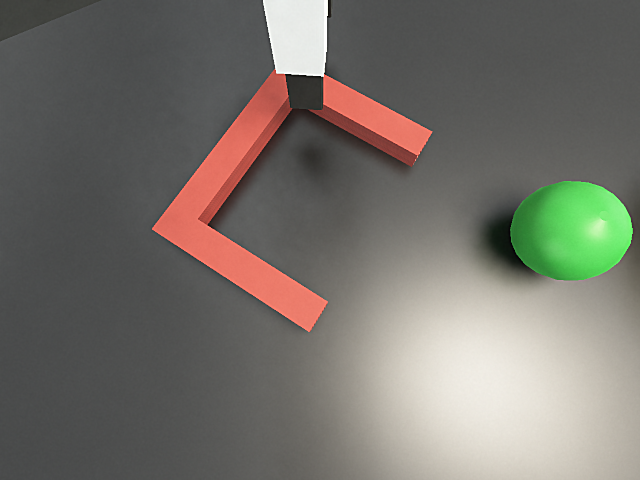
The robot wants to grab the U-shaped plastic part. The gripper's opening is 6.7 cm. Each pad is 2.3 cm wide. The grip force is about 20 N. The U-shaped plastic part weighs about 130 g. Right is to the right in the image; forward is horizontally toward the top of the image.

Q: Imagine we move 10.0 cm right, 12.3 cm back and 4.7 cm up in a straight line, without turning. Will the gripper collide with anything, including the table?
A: No.
